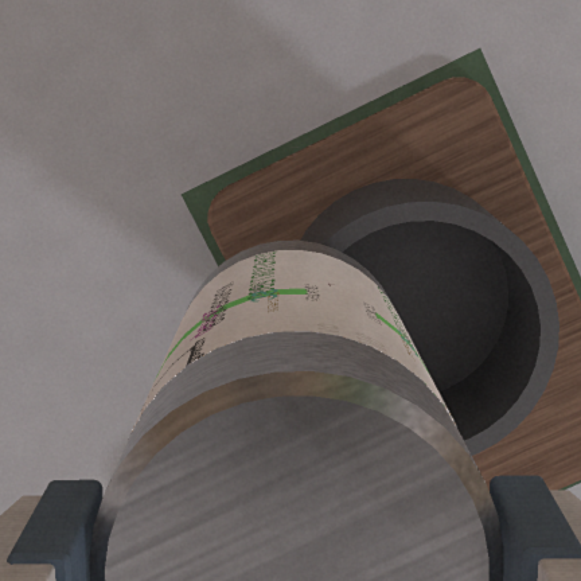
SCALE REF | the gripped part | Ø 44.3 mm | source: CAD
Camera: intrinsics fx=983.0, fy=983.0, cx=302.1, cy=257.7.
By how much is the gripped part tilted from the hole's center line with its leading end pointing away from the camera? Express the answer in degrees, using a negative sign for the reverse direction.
3
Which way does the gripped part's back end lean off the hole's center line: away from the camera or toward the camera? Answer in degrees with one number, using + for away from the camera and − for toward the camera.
-3
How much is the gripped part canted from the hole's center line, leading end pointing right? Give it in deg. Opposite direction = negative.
-1
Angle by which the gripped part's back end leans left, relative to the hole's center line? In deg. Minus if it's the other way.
-1
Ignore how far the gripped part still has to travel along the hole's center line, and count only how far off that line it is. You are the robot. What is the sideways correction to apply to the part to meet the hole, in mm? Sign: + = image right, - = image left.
+26.5 mm
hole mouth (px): [421, 337]
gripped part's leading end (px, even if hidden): [290, 347]
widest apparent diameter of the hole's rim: 239 px
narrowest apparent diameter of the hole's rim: 226 px
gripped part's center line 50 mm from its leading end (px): [293, 430]
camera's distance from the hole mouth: 20.5 cm
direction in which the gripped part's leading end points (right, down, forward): [-0.02, -0.16, 0.99]
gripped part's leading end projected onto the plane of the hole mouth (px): [290, 341]
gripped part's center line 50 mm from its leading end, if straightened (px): [290, 445]
